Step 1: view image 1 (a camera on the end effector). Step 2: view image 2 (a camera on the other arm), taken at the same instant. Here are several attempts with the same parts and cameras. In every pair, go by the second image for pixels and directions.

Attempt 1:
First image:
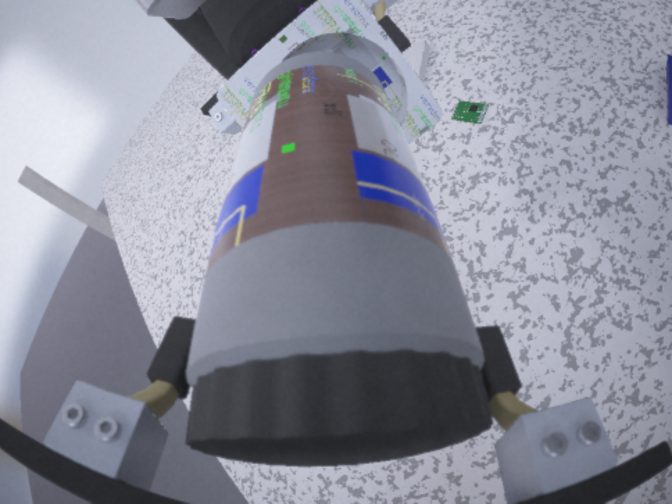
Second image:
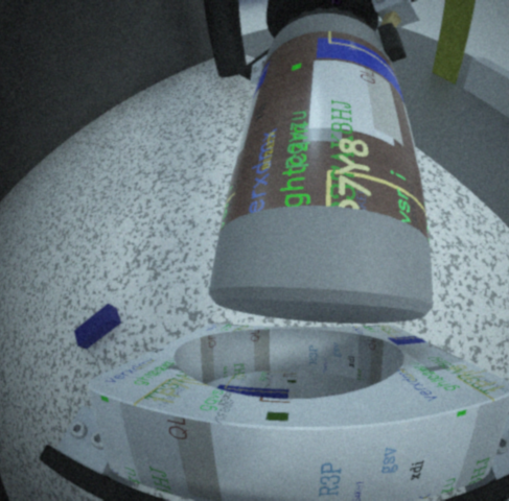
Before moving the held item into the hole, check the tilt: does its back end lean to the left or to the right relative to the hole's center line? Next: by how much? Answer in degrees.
Right, 4°

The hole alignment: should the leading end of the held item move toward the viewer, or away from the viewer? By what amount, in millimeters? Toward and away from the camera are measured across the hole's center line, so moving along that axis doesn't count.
Away, 2.3 mm
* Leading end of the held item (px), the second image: [319, 316]
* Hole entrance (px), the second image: [289, 350]
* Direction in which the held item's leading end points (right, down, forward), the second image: [-0.09, 0.94, -0.33]

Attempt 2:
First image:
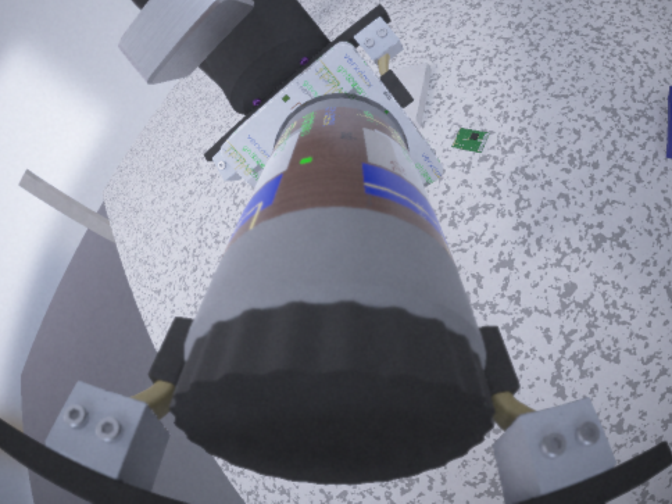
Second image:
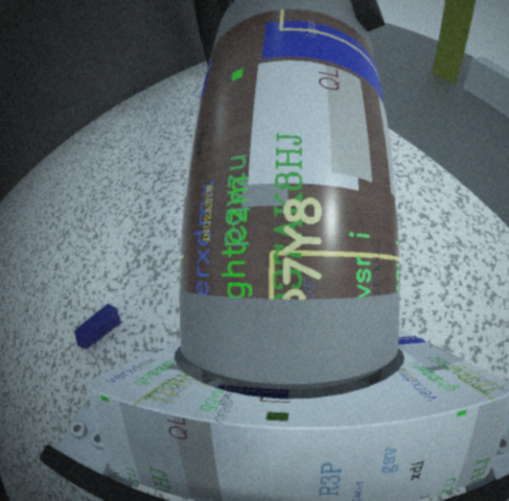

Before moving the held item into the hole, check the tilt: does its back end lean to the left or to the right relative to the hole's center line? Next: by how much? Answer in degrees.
0°

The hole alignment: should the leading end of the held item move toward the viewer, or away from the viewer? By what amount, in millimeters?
0.0 mm
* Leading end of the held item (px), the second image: [289, 349]
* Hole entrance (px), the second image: [289, 350]
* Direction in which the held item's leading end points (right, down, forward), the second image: [-0.01, 0.99, -0.11]

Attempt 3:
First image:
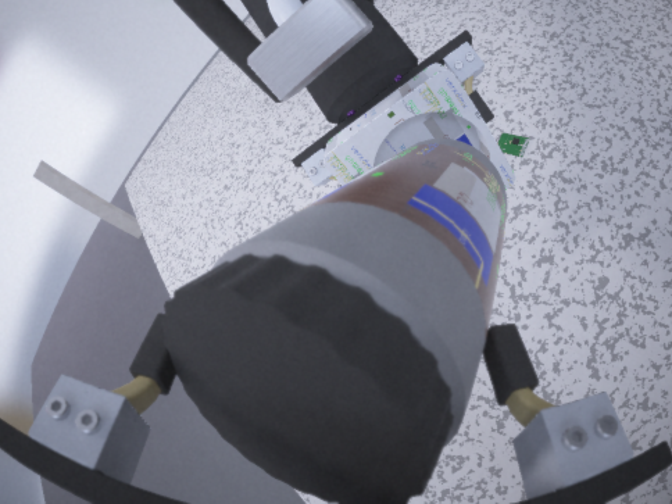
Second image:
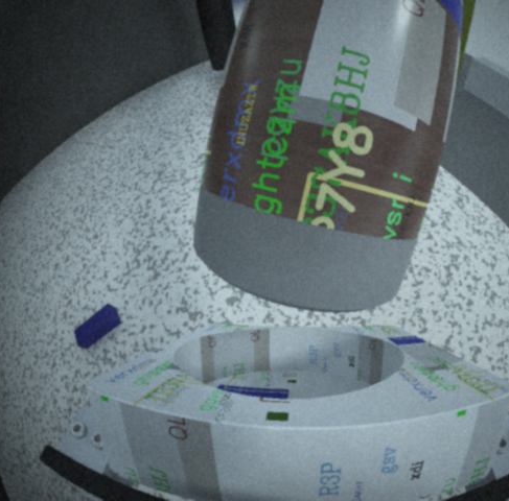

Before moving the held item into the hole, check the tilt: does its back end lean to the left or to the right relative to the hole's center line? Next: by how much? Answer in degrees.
Right, 12°

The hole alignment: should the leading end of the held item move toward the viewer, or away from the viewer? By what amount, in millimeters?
Toward, 2.4 mm
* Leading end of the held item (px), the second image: [297, 257]
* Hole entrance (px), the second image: [289, 350]
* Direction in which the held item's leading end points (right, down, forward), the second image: [-0.22, 0.93, 0.31]

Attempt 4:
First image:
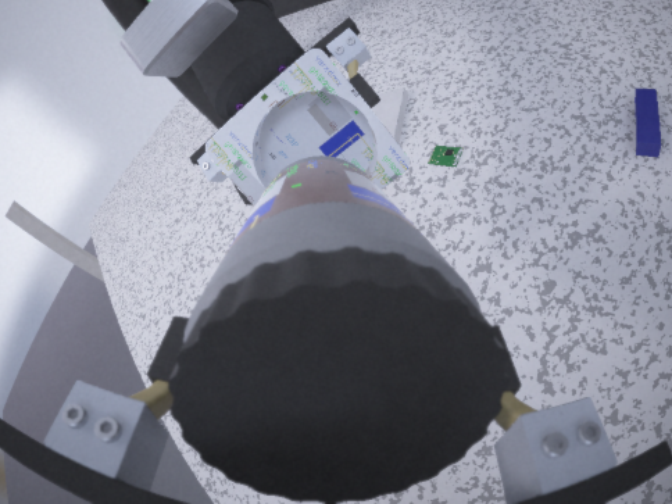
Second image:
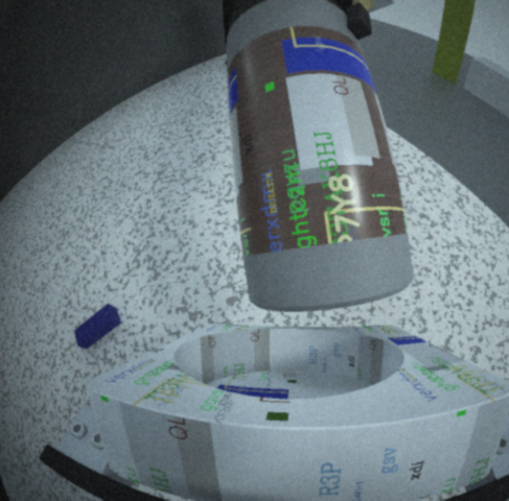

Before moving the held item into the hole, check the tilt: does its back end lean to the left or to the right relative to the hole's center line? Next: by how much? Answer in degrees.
Left, 8°

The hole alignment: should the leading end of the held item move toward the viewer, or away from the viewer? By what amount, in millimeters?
Toward, 24.6 mm
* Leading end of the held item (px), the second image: [331, 292]
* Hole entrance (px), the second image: [289, 350]
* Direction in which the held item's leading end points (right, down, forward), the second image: [0.14, 0.99, -0.02]
